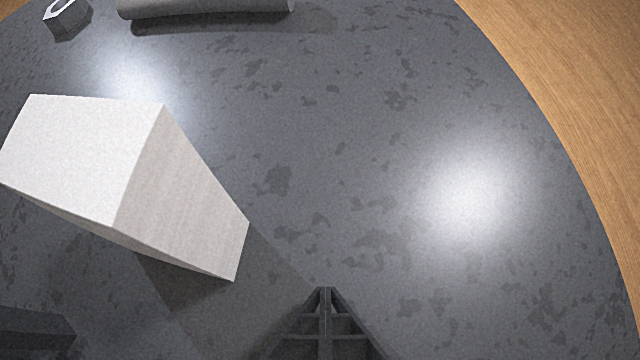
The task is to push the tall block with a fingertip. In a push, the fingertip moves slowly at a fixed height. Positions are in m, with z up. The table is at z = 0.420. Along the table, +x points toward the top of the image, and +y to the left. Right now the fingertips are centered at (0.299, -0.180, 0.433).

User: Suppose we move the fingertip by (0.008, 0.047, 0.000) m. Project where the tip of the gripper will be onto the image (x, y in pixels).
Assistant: (198, 266)

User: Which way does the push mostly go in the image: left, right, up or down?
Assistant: left

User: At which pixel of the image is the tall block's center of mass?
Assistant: (139, 206)

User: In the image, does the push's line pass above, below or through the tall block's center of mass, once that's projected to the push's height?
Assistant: Below it

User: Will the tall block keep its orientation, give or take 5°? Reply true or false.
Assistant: false
